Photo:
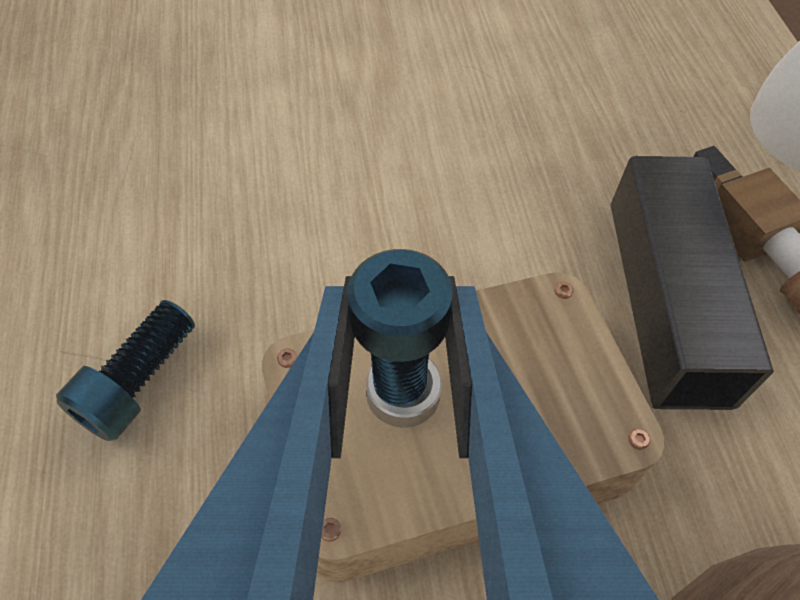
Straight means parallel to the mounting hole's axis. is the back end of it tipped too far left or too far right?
left

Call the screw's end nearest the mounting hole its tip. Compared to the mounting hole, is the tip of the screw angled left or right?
Right.

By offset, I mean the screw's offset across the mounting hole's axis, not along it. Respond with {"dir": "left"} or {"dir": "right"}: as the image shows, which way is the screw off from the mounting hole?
{"dir": "left"}

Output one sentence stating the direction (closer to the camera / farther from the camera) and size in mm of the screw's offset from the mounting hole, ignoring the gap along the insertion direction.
The screw is 5 mm closer to the camera.

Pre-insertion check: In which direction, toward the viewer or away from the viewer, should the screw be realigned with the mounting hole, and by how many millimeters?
Away from the viewer, 5 mm
